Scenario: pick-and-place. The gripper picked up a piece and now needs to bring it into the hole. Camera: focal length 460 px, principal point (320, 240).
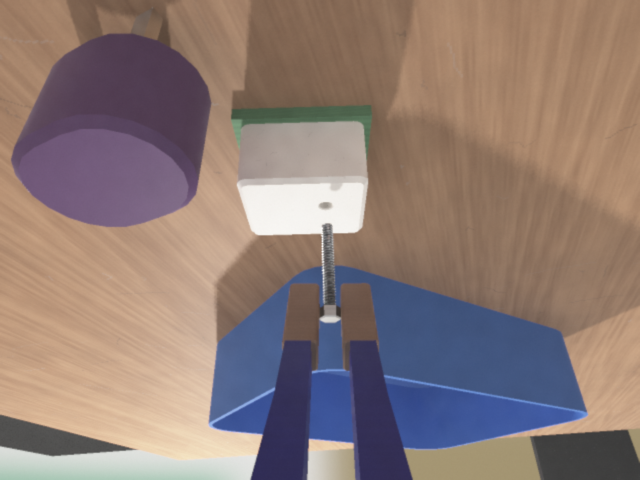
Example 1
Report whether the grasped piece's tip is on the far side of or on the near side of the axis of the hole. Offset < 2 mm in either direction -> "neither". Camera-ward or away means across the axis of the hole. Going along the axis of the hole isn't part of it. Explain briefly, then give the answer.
Tip at (327, 225), hole at (325, 206)
Gap along the axis ≈ 7.6 mm
Pushed straight in, it lands at (326, 206)
Its miss has a component of 0.3 px to the far side
Scale that way ≈ 1.49 px/mm
Offset = 0.3 / 1.49 = 0.2 mm
Final answer: neither
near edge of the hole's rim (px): (325, 202)
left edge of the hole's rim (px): (318, 206)
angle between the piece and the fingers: 37°
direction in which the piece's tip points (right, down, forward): [-0.02, -0.89, 0.46]
